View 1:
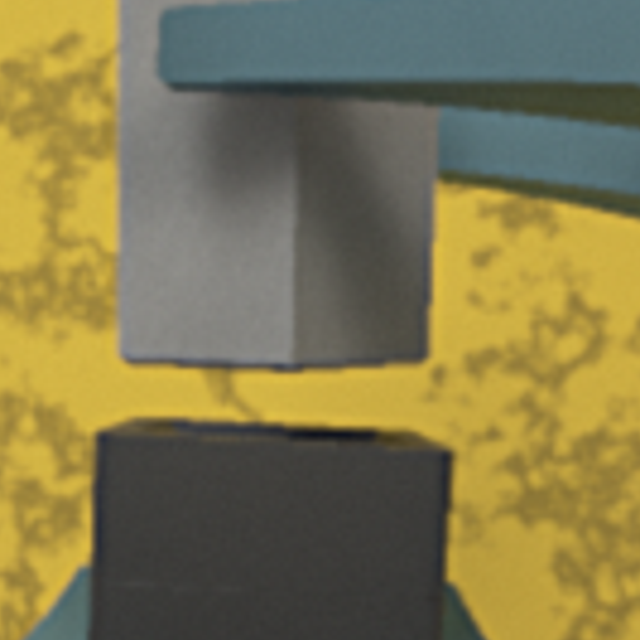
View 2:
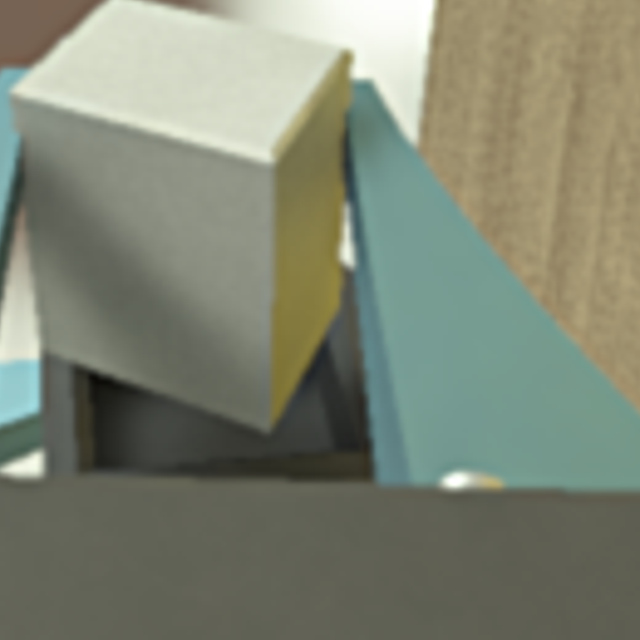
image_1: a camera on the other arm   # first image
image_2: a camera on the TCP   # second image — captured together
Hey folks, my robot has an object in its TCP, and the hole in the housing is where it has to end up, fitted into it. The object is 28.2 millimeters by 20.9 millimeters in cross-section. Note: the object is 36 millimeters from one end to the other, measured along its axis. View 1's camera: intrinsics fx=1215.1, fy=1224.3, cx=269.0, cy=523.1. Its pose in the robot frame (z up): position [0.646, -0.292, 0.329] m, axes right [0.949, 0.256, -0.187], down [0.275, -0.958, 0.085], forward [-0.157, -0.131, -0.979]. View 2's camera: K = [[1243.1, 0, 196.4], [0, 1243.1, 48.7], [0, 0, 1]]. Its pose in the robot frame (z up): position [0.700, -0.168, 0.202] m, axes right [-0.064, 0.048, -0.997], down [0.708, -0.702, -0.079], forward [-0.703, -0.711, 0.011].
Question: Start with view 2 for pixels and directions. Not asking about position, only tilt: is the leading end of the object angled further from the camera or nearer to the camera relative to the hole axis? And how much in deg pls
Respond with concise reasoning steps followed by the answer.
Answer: If it were straight, the object would be seen about 44° from end-on
It's seen about 45° from end-on
Its back end leans 45 - 44 = 1° further from the camera, so its leading end points nearer to the camera
=> Nearer, 1°
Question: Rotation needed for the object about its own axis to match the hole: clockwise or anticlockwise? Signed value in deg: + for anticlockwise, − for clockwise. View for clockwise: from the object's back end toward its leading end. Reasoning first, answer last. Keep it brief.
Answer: Across its leading end, its midline runs from (92,297) to (300,367)
Matched to the hole, that would run from (77,343) to (306,319)
So it's rolled about 33° clockwise
=> 33
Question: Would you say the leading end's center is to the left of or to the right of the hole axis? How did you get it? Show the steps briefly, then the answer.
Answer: Leading end at (192,331), hole at (215,369)
Gap along the axis ≈ 7.1 mm
Pushed straight in, it lands at (190,373)
Its miss has a component of 24.3 px to the left
Scale that way ≈ 8.43 px/mm
Offset = 24.3 / 8.43 = 2.9 mm
=> Left
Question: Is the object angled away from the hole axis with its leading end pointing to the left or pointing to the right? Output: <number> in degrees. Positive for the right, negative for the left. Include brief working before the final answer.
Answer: Leading end at (192,331)
30 mm back along its center line: (186,118)
If it were straight, that would be at (201,122)
The difference has a component of 15.6 px to the left
At about 9.77 px/mm, that's 15.6 / 9.77 = 1.6 mm
Its back end leans asin(1.6 / 30) = 3° that way, so its leading end points to the right
=> 3
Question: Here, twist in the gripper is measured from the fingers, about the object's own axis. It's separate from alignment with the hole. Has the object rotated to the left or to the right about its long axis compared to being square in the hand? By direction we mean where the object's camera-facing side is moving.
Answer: Left
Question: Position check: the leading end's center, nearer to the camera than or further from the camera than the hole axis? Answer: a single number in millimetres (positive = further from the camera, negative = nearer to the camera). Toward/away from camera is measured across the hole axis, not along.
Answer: -0.8
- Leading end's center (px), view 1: (281,365)
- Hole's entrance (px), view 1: (275,430)
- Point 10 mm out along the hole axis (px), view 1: (279,337)
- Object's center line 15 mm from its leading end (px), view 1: (284,218)
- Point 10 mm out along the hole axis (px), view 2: (218,309)
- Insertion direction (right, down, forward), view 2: [-0.03, 0.83, 0.55]
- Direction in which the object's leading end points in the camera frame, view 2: [0.02, 0.85, 0.53]
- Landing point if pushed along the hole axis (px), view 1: (277,432)
